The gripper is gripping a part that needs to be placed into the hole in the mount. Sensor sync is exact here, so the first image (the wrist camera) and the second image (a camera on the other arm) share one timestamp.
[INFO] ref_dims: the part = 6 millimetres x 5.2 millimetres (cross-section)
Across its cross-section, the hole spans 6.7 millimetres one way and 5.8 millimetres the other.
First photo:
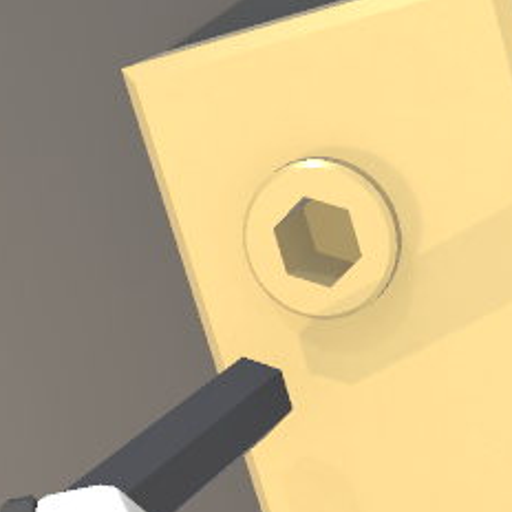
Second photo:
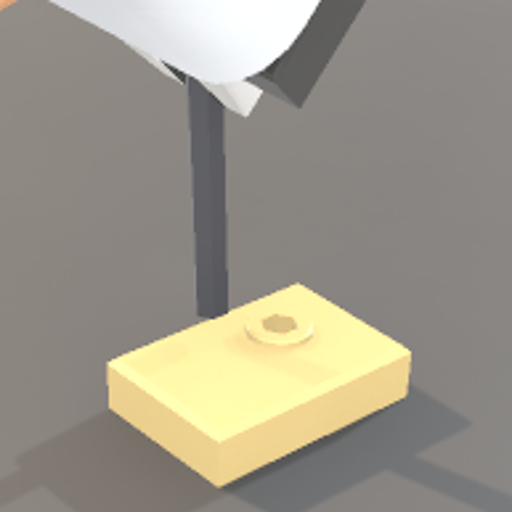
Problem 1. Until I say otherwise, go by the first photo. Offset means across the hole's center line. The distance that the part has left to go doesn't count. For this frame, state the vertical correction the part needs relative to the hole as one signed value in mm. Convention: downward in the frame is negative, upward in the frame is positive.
+10.8 mm
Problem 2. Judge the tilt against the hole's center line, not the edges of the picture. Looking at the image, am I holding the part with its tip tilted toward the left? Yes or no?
No
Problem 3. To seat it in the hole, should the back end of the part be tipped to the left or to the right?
right
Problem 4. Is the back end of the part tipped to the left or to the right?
left
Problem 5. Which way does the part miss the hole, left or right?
left
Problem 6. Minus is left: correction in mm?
4.0 mm
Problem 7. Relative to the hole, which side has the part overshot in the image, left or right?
Left
